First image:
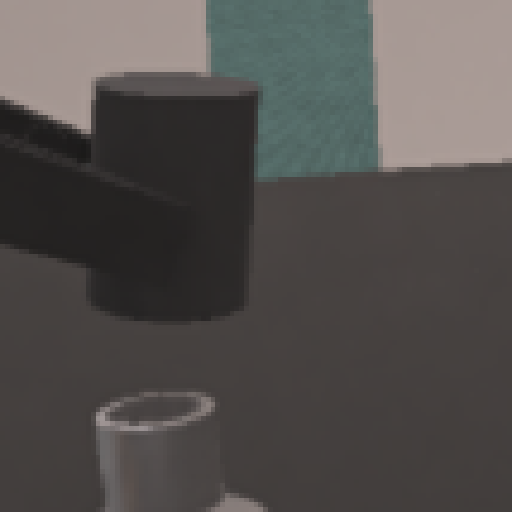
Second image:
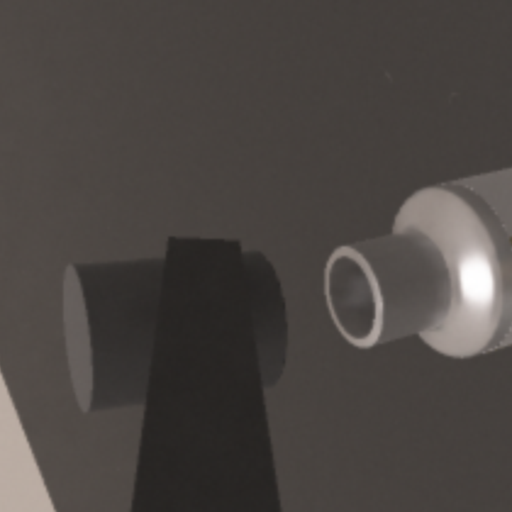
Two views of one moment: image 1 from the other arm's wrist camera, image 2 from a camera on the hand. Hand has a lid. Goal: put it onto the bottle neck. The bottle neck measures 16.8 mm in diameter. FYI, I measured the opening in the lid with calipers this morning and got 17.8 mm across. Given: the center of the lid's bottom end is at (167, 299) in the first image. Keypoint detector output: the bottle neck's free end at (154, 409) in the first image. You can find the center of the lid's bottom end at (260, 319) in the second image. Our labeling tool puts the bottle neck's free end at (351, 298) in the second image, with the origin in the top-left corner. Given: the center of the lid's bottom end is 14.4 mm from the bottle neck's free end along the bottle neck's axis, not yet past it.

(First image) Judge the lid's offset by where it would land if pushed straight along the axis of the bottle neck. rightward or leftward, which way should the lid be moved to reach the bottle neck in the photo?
leftward
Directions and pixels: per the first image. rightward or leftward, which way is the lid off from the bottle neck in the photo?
rightward
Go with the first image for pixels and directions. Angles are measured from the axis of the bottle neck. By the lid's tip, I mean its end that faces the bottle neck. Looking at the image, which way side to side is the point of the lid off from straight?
Left
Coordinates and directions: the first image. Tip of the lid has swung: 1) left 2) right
1
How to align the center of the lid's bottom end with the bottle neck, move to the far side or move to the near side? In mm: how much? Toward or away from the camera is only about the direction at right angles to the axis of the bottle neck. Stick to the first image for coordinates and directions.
Near side, 2.6 mm
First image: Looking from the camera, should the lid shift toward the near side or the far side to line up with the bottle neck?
Near side
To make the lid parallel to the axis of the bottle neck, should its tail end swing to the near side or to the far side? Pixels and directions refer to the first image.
Far side
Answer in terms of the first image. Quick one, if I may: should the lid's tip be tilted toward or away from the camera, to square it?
Toward
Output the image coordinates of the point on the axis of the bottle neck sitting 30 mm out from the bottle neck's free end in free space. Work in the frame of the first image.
(130, 191)
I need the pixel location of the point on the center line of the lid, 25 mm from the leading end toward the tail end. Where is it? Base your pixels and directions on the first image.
(175, 117)
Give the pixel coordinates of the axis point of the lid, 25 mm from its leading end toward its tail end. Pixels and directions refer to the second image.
(106, 335)
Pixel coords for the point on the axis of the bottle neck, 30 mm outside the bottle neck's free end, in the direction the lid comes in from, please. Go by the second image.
(180, 343)
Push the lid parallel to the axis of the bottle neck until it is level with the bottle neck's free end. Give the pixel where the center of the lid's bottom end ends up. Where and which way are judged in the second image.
(337, 299)
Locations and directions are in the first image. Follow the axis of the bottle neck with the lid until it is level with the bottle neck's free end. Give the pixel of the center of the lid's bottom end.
(178, 401)
